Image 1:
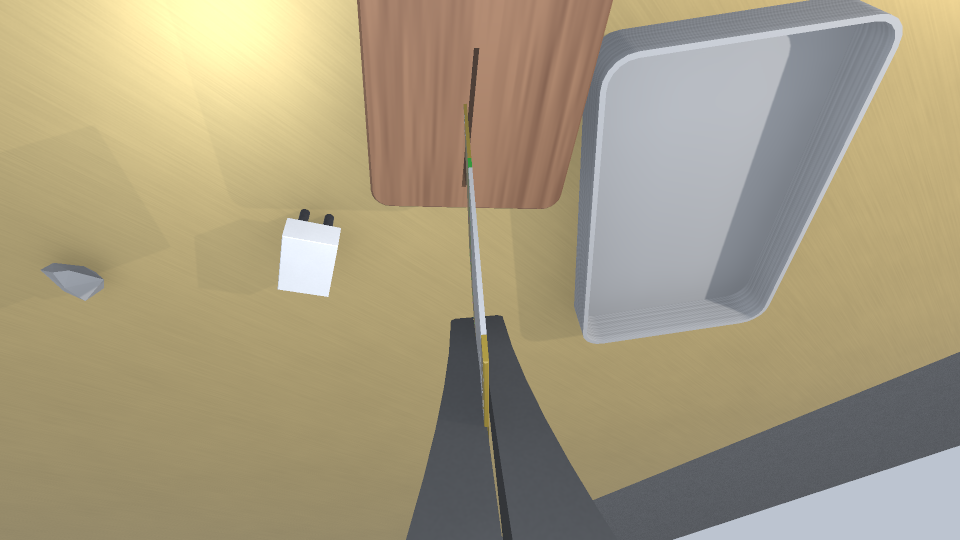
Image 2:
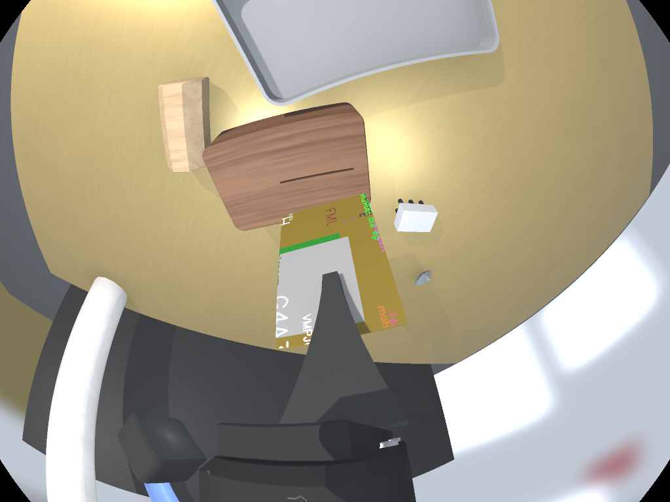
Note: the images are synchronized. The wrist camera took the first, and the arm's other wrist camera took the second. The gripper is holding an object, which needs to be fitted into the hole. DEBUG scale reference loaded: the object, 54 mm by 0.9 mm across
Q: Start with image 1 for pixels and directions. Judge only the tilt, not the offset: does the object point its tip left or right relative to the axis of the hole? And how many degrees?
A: Right, 2 degrees
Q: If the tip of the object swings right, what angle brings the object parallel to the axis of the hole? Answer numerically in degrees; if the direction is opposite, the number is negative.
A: -2
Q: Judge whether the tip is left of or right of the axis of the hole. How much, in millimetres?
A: Left, 3.6 mm
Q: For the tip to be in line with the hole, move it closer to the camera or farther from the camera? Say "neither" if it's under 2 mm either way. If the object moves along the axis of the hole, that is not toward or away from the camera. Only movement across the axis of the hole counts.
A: neither
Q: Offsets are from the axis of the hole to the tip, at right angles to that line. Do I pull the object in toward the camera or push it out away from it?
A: Pull it in toward the camera, 1.3 mm.
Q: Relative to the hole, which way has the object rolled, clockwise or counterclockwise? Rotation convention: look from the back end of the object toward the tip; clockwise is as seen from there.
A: Counterclockwise
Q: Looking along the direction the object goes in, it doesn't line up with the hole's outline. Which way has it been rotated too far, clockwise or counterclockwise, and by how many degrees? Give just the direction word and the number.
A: counterclockwise 7
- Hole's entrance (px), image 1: (469, 125)
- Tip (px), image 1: (468, 184)
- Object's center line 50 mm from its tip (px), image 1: (476, 301)
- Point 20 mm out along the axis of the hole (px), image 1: (474, 153)
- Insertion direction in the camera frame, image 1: [-0.10, -0.70, 0.70]
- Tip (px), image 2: (322, 205)
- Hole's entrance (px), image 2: (316, 175)
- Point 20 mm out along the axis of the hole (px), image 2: (317, 188)
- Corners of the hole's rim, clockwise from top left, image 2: (280, 181), (352, 167), (353, 170), (281, 183)
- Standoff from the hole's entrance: 35.3 mm
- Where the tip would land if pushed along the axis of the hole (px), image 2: (320, 178)
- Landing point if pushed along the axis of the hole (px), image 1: (460, 129)
